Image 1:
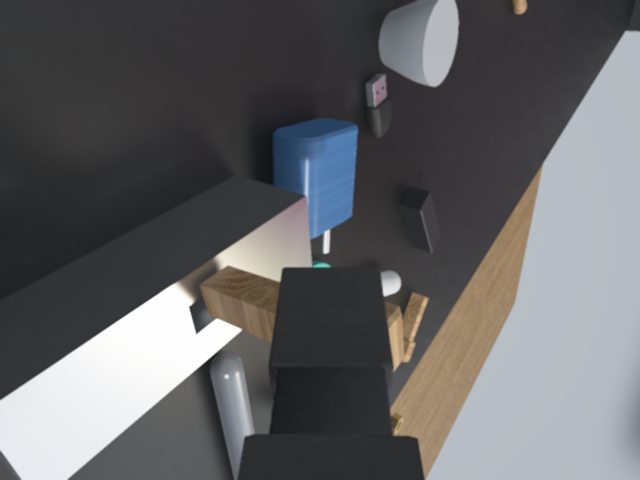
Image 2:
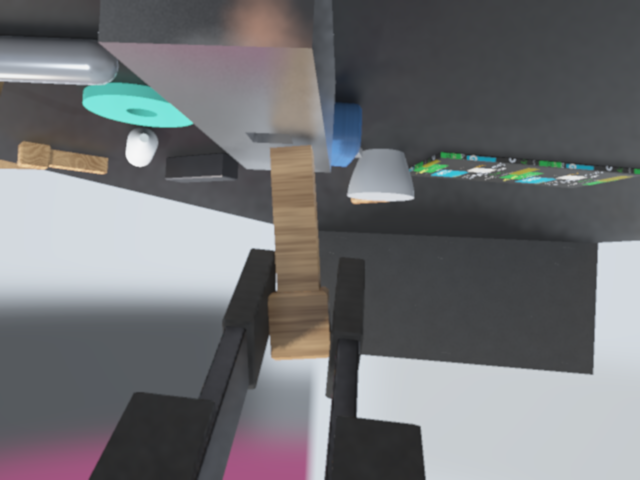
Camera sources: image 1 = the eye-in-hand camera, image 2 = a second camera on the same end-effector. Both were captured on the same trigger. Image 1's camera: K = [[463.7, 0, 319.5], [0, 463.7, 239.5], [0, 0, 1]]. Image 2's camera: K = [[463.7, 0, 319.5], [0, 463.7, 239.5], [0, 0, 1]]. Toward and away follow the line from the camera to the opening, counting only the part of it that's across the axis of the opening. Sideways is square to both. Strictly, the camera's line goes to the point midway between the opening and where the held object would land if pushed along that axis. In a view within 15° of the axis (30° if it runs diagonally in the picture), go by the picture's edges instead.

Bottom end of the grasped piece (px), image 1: (218, 290)
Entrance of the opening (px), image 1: (206, 310)
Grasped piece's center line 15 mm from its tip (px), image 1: (256, 304)
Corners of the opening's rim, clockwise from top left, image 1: (187, 306), (217, 284), (223, 313), (195, 335)
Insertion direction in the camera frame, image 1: [-0.81, -0.28, 0.51]
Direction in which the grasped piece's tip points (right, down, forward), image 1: [-0.80, -0.19, 0.57]
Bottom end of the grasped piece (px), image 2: (292, 150)
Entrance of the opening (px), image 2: (270, 138)
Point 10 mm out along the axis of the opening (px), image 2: (268, 176)
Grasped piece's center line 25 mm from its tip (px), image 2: (297, 242)
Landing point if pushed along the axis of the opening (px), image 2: (292, 142)
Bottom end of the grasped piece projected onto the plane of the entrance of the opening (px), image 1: (213, 287)

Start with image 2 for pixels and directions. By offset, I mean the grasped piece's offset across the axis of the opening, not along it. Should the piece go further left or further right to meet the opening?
left

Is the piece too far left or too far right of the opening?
right

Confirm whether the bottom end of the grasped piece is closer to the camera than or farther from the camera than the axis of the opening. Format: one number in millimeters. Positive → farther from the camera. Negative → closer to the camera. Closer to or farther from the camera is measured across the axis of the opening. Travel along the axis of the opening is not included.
3.1

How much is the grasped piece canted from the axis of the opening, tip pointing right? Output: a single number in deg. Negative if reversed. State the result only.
-6

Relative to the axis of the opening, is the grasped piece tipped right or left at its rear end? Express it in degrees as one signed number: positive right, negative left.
6

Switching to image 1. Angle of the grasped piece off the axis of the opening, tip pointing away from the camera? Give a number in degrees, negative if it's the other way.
5

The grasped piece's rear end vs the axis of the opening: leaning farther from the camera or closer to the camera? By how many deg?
5 degrees closer
